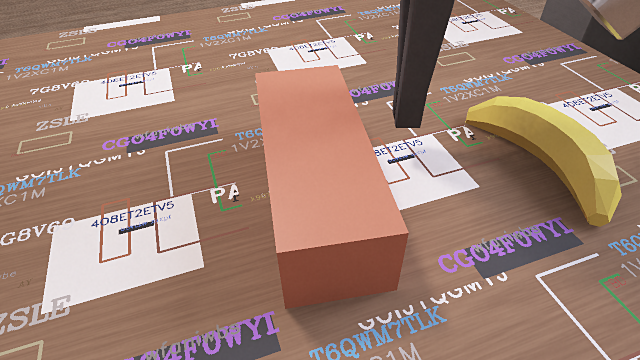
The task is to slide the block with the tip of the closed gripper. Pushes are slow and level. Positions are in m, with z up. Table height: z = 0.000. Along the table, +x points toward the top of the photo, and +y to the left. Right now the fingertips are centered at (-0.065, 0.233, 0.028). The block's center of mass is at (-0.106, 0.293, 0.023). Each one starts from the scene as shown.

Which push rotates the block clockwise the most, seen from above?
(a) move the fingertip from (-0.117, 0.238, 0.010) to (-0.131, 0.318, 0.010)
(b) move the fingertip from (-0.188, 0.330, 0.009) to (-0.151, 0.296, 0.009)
(a)

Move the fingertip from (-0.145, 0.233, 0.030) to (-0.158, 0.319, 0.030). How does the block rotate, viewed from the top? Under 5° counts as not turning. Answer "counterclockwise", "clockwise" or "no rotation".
clockwise

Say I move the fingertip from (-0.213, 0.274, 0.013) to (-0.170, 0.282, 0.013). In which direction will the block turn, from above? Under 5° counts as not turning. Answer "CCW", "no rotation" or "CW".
no rotation

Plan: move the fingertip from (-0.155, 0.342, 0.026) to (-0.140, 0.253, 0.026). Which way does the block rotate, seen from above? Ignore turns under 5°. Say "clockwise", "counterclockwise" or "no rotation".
counterclockwise

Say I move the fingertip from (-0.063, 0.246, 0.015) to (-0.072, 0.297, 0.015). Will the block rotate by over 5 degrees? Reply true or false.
true

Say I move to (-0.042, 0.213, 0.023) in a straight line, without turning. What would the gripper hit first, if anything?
Nothing

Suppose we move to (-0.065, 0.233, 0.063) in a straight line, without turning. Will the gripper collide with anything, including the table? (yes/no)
no

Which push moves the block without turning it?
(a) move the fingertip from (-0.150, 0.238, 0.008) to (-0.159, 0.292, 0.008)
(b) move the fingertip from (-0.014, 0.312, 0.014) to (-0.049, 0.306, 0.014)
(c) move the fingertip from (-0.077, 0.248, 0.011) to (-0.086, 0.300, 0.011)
(b)

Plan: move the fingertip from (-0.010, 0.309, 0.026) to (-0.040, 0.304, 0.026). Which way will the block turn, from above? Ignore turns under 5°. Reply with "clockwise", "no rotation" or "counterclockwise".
no rotation

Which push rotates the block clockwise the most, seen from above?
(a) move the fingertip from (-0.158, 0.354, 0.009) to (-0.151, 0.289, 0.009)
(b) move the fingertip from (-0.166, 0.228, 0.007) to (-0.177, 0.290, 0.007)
(b)
